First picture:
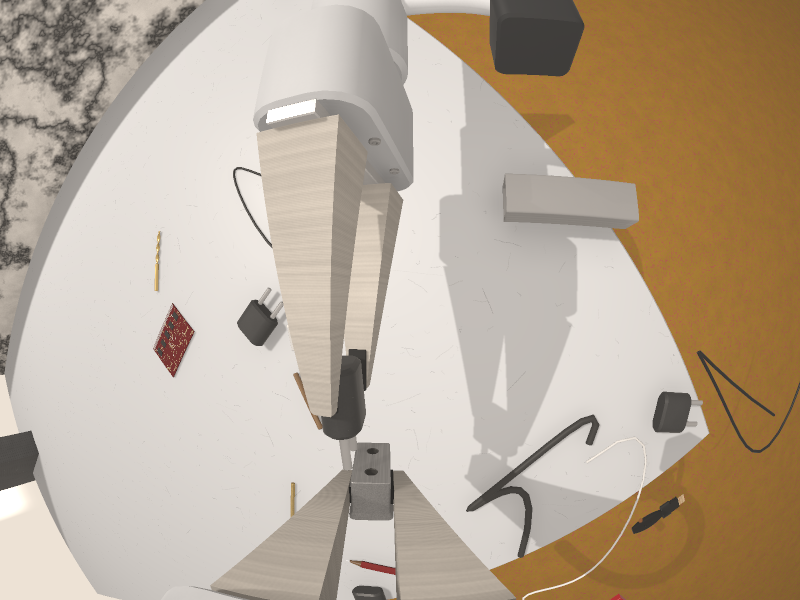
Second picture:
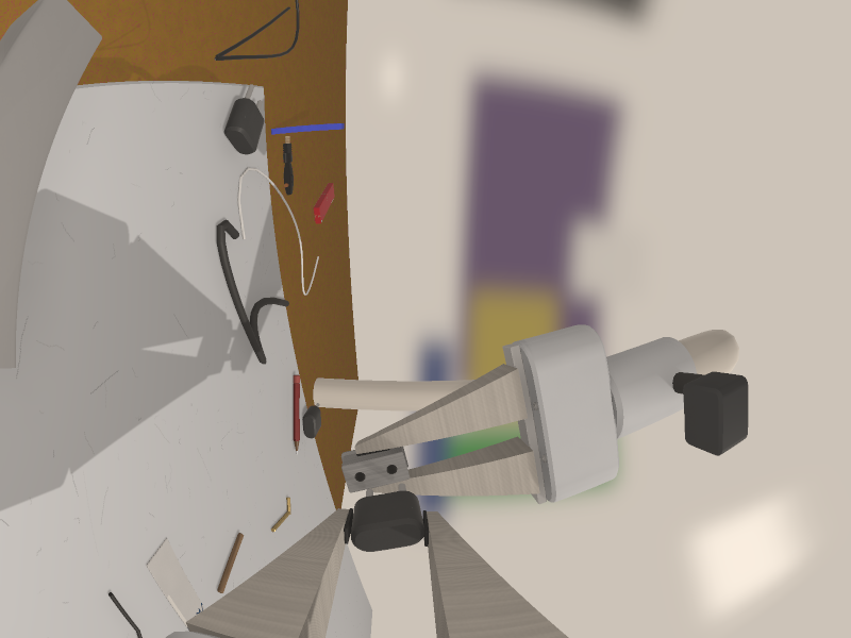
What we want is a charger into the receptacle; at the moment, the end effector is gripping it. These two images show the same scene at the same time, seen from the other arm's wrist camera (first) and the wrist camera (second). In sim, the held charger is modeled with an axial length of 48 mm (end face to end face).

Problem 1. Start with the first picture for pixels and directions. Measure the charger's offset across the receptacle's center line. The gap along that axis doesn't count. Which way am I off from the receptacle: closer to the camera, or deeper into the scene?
Closer to the camera.

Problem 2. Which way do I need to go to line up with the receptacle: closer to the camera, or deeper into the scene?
Deeper into the scene.

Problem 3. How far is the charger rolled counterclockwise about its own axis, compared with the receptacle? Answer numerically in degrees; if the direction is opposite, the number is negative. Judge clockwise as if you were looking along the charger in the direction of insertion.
-2

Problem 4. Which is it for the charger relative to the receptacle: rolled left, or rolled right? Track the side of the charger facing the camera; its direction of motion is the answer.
Left

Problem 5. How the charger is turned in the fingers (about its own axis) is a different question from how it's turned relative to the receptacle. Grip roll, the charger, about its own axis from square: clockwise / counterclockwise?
Counterclockwise

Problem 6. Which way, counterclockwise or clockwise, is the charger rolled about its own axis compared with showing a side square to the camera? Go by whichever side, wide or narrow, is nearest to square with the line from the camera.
Clockwise

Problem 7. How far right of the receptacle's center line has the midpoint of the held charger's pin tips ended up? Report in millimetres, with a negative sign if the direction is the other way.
-10.2

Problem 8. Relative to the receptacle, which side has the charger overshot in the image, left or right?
Left

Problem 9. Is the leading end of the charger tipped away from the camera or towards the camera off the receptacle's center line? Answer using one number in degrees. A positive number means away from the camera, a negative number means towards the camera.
-4

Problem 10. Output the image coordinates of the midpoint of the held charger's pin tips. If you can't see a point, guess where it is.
x=350, y=458

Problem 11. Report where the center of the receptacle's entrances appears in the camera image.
x=372, y=460

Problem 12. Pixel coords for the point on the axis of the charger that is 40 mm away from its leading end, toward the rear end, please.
x=341, y=381

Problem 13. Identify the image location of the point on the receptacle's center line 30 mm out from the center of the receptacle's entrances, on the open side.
x=371, y=407

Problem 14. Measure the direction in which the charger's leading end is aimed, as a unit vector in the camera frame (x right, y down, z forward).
[0.08, 1.00, 0.06]

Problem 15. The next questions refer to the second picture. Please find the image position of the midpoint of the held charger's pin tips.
x=385, y=488

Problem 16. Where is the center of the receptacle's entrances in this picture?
x=375, y=473

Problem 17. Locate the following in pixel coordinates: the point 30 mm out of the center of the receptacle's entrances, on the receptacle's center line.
x=377, y=494

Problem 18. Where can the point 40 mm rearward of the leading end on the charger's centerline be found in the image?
x=387, y=528

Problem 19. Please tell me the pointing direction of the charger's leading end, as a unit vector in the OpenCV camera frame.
[-0.10, -0.05, 0.99]

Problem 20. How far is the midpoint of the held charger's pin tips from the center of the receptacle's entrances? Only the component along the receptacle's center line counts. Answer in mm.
3.0 mm

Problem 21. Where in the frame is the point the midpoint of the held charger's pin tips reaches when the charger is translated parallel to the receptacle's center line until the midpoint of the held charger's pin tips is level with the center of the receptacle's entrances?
x=385, y=486

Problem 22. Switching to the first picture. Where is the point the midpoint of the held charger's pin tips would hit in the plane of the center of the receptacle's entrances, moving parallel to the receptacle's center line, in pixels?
x=351, y=463

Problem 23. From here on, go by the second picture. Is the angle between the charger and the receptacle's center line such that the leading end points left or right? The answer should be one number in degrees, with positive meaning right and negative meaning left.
3
